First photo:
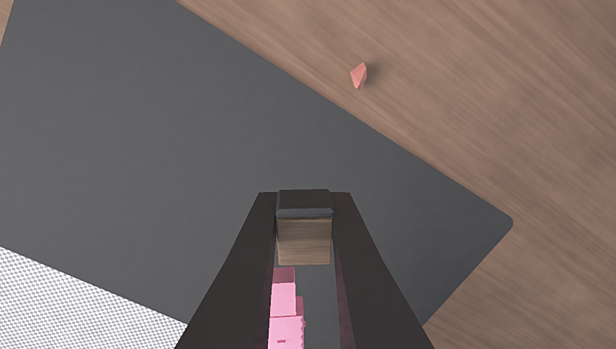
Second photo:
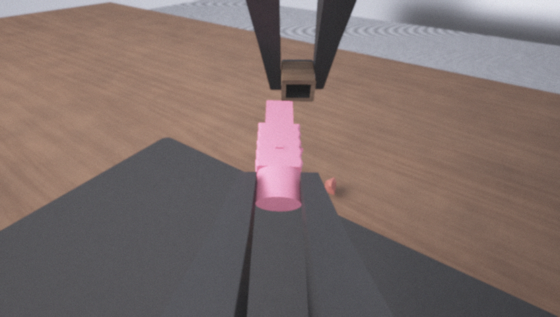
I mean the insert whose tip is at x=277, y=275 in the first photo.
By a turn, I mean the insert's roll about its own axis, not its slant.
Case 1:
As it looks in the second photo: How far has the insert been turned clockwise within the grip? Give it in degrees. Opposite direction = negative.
2
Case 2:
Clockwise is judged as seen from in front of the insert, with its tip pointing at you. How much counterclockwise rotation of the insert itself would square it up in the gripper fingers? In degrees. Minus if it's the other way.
-2
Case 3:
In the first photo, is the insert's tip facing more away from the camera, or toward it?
toward
